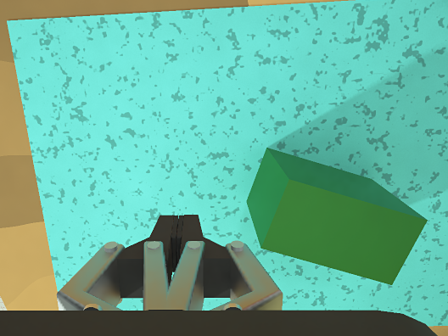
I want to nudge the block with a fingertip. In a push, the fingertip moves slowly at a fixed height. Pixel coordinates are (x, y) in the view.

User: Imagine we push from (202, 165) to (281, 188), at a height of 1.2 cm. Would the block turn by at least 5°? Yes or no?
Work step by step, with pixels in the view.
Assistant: In the view, it goes mostly right.
The center of mass is at (323, 209). Projected to the push's height, it's at (313, 197).
The push's line passes through the center of mass.
Pushing right, through the center of mass, slides it with almost no turn.
Answer: No
